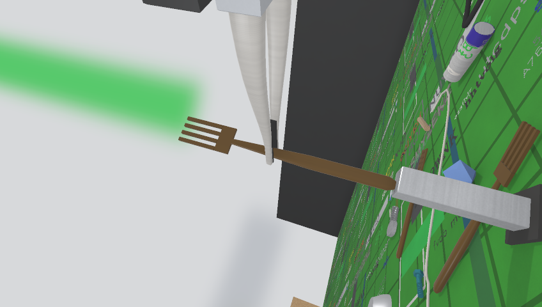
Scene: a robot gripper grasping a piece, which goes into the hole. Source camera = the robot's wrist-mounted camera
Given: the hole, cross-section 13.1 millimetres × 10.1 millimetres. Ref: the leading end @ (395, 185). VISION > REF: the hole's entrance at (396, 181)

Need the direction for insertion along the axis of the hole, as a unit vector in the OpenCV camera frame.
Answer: [0.94, 0.26, -0.23]
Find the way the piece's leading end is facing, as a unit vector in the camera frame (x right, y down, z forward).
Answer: [0.94, 0.26, -0.23]
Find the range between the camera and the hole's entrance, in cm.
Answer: 18.8 cm
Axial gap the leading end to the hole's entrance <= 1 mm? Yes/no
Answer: yes
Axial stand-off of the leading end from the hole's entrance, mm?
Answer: 0 mm
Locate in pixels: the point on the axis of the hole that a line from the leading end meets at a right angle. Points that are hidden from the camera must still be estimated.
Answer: (395, 181)
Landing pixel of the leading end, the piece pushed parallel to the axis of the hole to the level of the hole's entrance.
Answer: (395, 185)
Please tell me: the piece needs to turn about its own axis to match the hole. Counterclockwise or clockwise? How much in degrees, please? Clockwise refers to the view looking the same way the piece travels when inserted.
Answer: Unclear from this view: probably between 8° clockwise and 24° counterclockwise. A closer look or another angle would help.
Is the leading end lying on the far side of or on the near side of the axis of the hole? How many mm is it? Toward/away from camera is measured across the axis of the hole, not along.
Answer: Hard to tell from this view: somewhere between 6 mm to the near side and 7 mm to the far side. A closer look or another angle would help.
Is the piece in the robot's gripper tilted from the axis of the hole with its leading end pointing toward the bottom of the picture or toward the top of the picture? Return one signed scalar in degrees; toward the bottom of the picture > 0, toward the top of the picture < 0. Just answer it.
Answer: 0
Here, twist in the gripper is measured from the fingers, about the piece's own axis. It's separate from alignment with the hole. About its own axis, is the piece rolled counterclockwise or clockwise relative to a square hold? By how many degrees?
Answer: Can't tell exactly from this view: somewhere between 42° clockwise and 9° clockwise. I'd look again from closer, or from another side.
